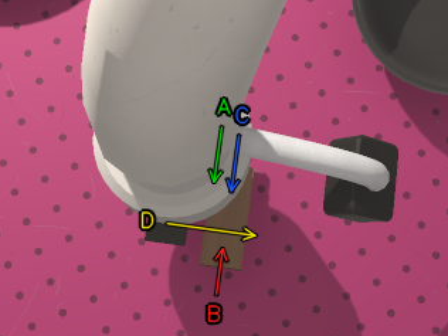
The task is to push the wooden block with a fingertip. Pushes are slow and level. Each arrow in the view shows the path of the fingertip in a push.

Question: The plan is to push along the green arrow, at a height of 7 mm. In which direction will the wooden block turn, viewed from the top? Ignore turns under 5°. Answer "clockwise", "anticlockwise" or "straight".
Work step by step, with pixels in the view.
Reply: The push goes from [221, 126] to [214, 182].
In the view, it goes mostly down.
The center of mass is at [227, 217].
The push's line passes left of the center of mass.
Pushing down, left of the center of mass, turns it counterclockwise.
Answer: anticlockwise
